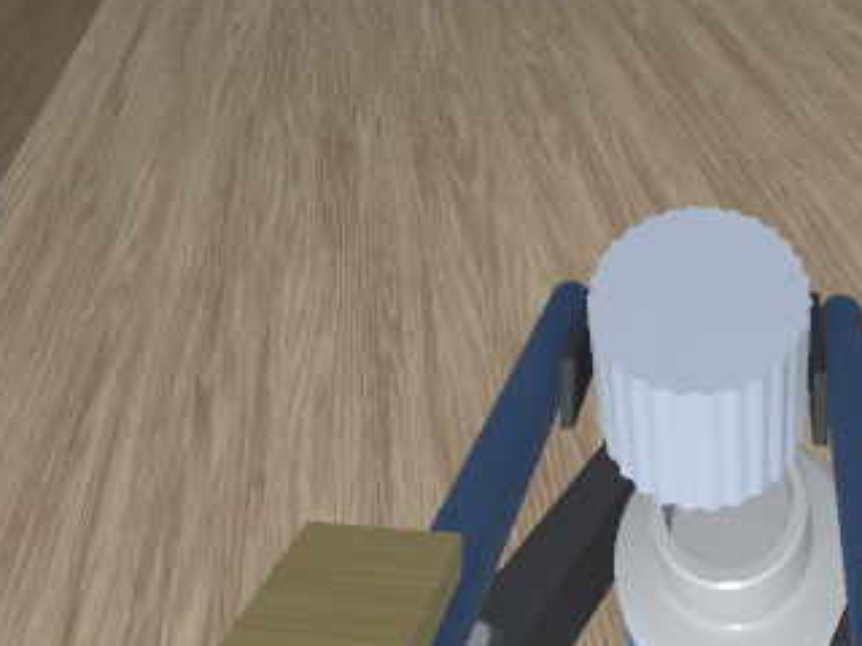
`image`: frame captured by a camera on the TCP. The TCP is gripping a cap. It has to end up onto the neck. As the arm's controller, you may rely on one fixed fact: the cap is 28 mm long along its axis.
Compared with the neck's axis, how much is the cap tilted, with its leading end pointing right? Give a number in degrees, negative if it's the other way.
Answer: -4.6
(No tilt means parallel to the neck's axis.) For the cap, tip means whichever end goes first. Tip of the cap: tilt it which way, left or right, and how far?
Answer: 4.6° to the right
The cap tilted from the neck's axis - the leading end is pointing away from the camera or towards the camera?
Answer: Away
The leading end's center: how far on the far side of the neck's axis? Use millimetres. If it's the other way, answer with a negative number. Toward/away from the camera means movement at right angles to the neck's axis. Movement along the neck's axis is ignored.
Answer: 2.8
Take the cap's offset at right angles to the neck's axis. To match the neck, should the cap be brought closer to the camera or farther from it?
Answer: Closer
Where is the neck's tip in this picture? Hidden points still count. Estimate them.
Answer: [727, 495]
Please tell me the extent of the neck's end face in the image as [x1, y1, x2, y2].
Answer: [651, 422, 804, 582]
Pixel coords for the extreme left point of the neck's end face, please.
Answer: [652, 511]
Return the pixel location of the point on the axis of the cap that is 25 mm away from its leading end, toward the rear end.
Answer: [699, 302]
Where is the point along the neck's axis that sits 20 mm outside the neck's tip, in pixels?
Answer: [717, 424]
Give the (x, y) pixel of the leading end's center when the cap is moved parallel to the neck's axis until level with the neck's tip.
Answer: [715, 482]
